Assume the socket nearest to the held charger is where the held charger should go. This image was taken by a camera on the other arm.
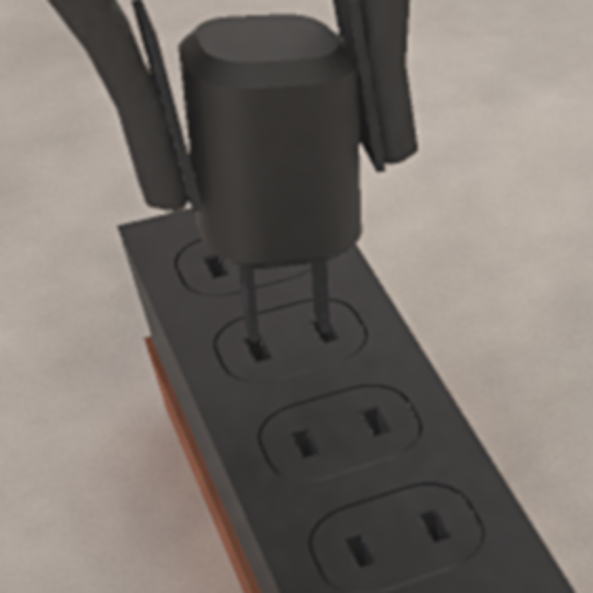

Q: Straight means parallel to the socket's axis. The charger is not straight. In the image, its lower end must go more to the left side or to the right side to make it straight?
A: right
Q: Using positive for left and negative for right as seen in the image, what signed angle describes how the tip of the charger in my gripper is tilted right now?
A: 7°
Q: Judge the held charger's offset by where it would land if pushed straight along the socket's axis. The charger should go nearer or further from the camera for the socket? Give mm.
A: Further, 3.8 mm.
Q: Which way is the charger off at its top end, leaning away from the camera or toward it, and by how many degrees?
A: Away from the camera, 2°
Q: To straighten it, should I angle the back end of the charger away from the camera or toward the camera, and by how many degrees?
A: Toward the camera, 2 degrees
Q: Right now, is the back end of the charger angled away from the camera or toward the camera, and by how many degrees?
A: Away from the camera, 2 degrees
